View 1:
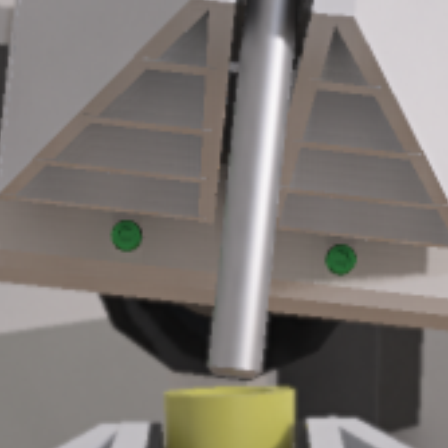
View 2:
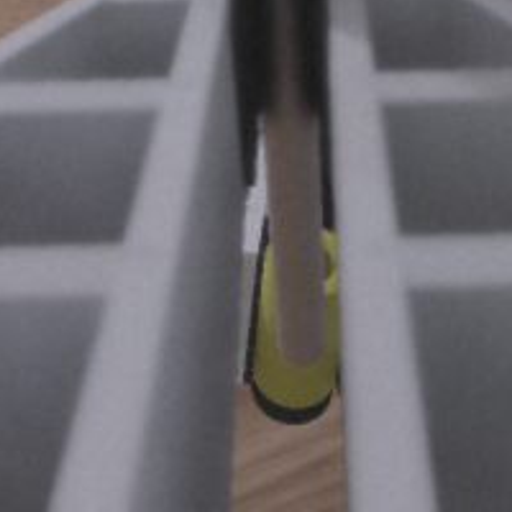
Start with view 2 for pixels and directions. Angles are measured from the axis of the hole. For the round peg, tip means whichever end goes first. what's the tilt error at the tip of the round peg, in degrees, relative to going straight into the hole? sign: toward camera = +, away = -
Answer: -7°

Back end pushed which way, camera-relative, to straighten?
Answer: Away from the camera.

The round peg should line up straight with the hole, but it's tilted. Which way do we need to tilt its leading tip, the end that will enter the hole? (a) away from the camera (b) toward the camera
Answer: b

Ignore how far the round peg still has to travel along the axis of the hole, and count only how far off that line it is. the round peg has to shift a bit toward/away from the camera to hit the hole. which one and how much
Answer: away, 13 mm

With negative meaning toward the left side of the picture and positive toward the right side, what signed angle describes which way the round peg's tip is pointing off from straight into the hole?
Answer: +7°

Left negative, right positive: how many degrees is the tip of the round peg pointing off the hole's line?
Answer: 7°
